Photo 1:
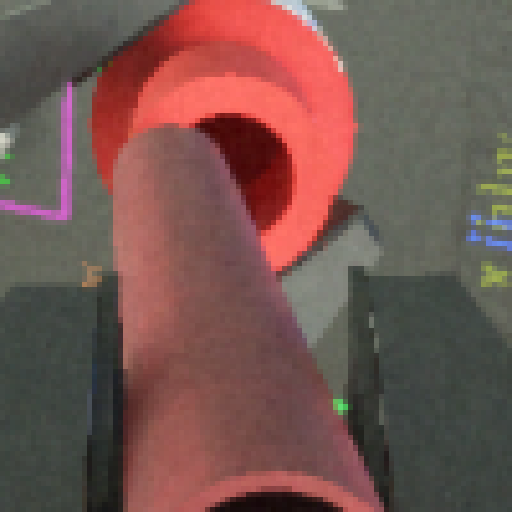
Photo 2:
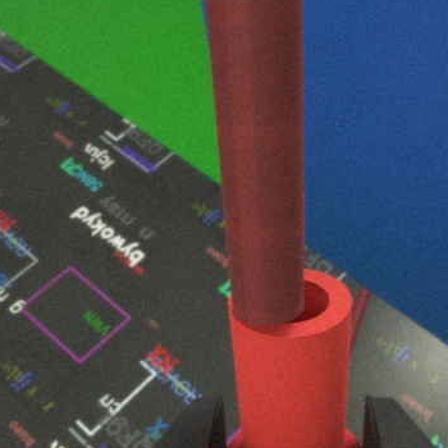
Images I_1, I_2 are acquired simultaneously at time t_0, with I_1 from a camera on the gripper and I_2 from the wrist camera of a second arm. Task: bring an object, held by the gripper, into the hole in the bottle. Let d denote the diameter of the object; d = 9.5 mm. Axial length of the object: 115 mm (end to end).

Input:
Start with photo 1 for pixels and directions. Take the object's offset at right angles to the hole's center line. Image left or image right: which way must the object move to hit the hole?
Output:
Image right
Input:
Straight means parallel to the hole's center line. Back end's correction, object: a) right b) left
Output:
b
